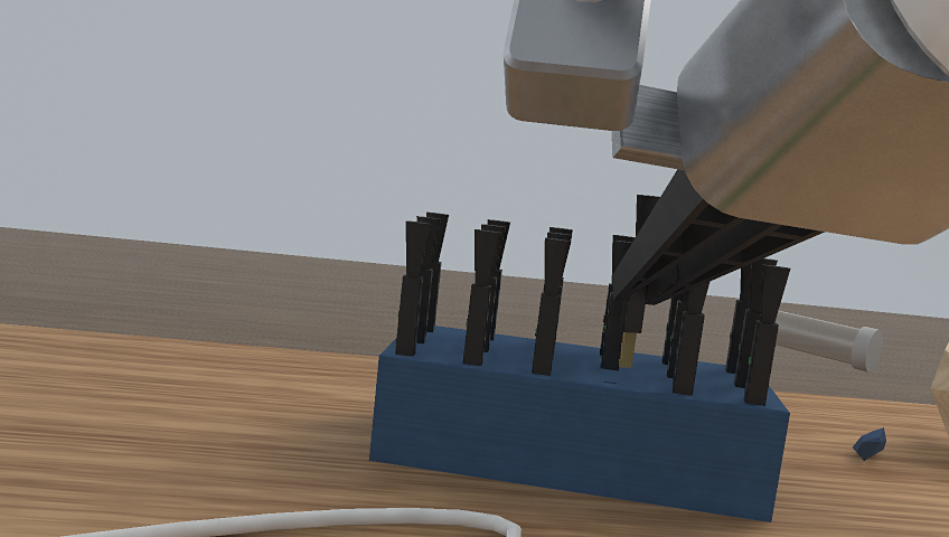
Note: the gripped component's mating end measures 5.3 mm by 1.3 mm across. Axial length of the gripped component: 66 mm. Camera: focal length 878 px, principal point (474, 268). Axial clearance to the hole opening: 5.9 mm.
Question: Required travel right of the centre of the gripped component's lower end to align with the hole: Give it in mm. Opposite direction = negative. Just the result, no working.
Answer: -4.5
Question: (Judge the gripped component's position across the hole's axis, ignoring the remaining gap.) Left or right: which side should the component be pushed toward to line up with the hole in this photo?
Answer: left
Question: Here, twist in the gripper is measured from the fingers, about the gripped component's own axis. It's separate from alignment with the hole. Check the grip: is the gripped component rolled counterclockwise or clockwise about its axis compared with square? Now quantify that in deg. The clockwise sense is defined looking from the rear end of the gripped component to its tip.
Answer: Hard to tell from this view: probably between 12° clockwise and 26° counterclockwise. I'd look again from closer, or from another side.
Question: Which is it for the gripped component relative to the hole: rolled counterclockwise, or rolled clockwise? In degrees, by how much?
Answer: Can't tell exactly from this view: probably between 10° clockwise and 28° counterclockwise. I'd look again from closer, or from another side.
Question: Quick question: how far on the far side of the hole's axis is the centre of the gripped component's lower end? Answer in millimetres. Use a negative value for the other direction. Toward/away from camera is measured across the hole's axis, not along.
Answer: 4.3
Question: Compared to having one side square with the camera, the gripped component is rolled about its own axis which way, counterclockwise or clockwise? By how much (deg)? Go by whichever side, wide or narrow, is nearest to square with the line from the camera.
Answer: Hard to tell from this view: somewhere between 14° counterclockwise and 52° counterclockwise. I'd look again from closer, or from another side.
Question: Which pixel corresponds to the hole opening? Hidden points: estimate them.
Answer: (611, 382)
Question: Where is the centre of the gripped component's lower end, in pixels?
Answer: (625, 367)
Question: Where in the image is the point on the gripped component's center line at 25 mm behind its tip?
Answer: (634, 303)
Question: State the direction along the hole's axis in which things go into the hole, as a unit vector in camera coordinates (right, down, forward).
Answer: [-0.11, 0.98, 0.15]
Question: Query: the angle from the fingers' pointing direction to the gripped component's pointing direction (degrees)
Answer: 58
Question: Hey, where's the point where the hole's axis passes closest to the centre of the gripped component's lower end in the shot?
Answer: (613, 367)
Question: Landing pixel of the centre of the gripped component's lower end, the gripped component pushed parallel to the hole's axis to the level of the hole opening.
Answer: (623, 381)
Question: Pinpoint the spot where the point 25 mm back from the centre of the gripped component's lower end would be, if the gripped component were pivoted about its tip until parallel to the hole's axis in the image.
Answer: (634, 303)
